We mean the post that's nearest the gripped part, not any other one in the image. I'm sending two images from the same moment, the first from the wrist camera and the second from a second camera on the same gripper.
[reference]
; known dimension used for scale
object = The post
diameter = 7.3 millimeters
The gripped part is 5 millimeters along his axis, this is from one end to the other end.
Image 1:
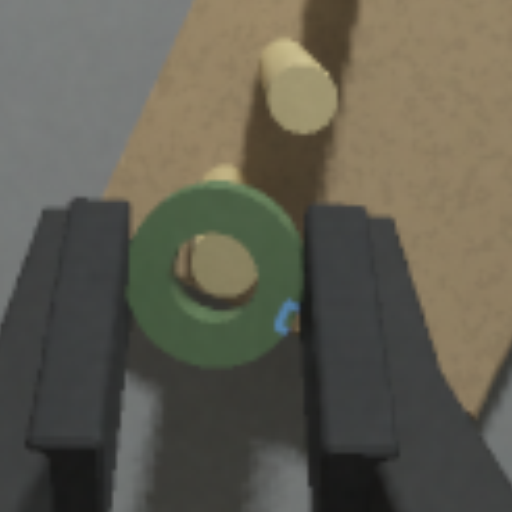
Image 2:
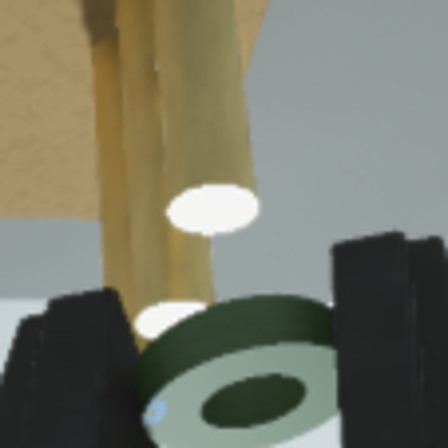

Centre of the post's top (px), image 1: (225, 262)
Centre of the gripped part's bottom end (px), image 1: (219, 267)
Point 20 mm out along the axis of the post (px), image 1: (226, 309)
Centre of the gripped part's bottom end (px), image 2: (240, 350)
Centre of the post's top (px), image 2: (213, 209)
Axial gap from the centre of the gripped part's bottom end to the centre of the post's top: 12.0 mm
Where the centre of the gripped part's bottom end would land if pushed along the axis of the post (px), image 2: (227, 220)
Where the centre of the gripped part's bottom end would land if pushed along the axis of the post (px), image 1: (219, 242)

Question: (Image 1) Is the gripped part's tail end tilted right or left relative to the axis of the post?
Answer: Left

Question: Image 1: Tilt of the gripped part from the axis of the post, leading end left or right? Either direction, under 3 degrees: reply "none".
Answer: Right

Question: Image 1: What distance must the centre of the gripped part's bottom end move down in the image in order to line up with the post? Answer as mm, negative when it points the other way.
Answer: 2.1

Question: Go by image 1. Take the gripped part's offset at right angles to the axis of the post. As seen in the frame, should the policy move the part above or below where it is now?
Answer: Below

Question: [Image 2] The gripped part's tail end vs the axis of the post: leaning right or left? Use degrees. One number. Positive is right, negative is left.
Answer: 7

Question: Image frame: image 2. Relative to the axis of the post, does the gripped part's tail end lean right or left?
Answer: Right

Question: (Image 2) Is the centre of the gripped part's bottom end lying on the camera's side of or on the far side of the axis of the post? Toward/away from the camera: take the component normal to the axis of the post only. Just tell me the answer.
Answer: Far side

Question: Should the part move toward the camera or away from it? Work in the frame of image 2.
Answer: toward
